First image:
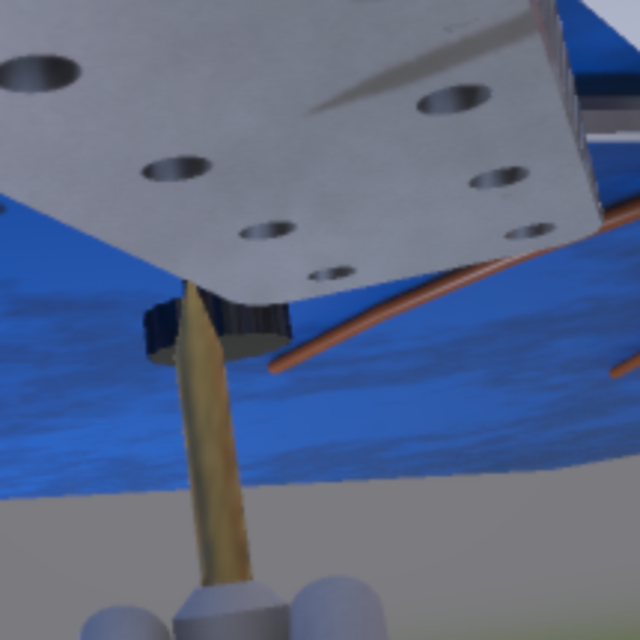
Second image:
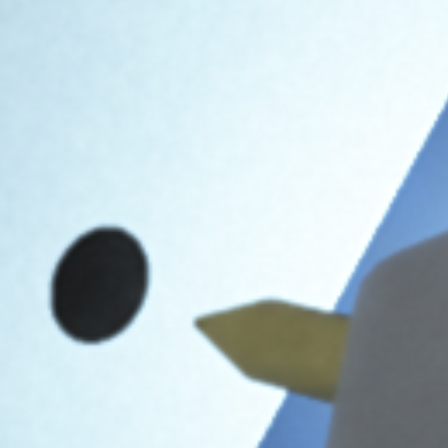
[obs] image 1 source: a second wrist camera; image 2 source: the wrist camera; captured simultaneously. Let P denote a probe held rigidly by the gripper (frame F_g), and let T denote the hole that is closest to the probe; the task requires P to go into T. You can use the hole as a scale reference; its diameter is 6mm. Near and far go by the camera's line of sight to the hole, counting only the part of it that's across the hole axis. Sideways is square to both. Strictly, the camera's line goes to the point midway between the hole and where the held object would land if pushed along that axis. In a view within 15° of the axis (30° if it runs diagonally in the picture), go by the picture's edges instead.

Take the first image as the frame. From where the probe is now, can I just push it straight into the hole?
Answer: Yes. It's lined up and straight, so guide it straight in.
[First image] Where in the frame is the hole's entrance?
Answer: [177, 169]
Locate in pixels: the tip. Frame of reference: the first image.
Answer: [190, 282]
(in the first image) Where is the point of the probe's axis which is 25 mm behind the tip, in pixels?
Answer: [230, 605]
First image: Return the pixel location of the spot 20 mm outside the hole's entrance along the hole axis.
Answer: [206, 408]
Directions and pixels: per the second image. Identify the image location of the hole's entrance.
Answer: [100, 284]
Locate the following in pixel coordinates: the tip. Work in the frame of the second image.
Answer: [197, 321]
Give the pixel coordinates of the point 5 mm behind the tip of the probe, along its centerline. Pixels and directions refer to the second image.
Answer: [255, 337]
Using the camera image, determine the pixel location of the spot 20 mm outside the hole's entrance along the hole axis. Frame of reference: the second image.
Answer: [327, 344]
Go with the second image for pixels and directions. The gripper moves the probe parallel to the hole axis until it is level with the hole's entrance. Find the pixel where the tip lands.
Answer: [92, 293]
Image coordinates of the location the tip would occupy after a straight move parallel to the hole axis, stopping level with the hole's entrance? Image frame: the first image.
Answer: [175, 166]
